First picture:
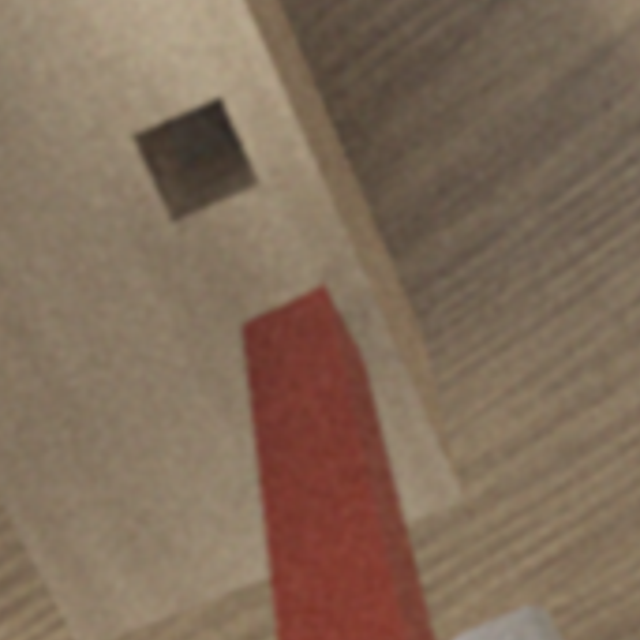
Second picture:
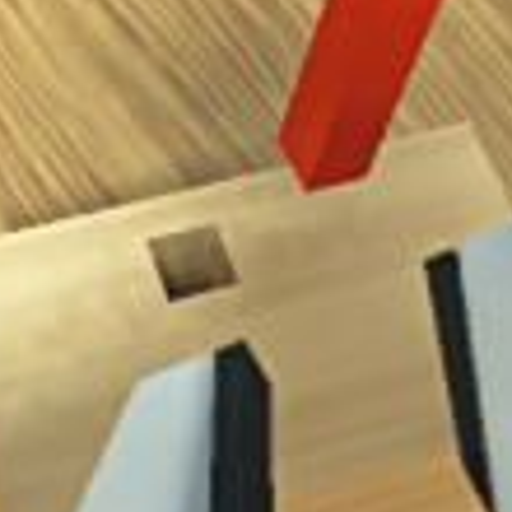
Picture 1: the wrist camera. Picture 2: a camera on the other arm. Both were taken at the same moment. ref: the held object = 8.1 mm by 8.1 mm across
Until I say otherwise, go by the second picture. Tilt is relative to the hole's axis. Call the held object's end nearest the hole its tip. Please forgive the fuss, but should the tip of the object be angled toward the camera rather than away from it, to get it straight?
No
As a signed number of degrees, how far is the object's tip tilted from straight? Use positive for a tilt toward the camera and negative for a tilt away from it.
+4°
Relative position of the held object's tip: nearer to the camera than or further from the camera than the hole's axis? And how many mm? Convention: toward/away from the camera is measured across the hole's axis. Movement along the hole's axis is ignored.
Further, 10.8 mm
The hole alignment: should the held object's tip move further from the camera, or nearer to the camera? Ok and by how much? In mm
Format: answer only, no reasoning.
Nearer, 10.8 mm
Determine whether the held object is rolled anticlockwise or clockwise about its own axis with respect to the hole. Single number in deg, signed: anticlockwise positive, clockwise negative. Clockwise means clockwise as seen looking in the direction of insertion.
+3
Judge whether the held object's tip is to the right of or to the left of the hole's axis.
Right
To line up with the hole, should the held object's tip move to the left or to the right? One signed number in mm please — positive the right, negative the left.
-12.6
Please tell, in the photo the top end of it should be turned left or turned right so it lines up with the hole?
left
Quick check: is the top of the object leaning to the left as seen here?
No.
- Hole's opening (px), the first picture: [196, 160]
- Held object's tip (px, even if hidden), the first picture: [302, 339]
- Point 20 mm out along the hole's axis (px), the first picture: [187, 218]
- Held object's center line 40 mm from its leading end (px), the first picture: [346, 578]
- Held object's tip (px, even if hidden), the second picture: [320, 160]
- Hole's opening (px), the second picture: [192, 261]
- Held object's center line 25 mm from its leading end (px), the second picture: [373, 22]
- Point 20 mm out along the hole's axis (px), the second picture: [206, 168]
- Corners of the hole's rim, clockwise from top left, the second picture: [145, 239], [214, 222], [239, 283], [168, 302]
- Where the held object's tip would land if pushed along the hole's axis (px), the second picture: [308, 207]
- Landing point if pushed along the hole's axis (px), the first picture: [300, 303]
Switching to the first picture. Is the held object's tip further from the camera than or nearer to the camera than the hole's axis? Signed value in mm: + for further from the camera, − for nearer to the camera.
+13.3
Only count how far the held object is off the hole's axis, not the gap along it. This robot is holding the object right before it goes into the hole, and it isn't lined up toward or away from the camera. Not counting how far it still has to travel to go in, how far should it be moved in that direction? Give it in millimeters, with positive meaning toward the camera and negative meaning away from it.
+13.3 mm
